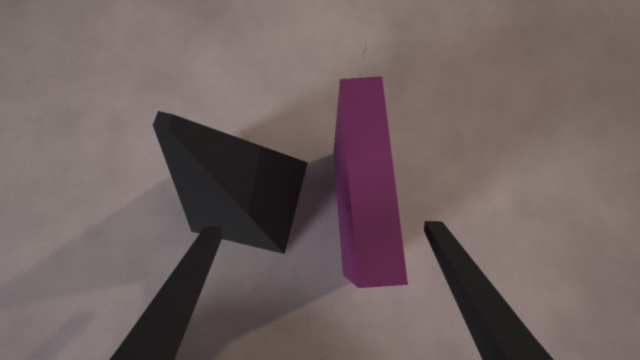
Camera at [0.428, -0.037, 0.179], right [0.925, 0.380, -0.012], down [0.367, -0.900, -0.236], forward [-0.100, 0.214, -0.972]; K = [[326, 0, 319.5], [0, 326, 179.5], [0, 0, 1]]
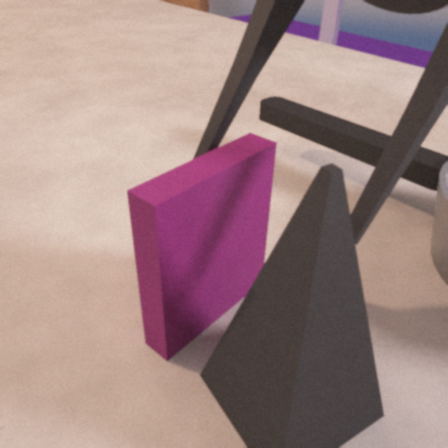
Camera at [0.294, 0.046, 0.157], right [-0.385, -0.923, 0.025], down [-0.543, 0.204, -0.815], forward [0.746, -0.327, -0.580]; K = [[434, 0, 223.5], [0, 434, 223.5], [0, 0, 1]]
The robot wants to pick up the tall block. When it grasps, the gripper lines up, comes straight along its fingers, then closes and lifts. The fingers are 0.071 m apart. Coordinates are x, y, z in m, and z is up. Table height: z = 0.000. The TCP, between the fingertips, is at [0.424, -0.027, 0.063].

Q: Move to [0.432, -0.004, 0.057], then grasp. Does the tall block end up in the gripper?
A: Yes

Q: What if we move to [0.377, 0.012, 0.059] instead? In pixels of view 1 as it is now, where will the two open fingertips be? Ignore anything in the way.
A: [164, 97] and [340, 92]

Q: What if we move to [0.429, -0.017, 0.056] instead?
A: [253, 213] and [441, 208]
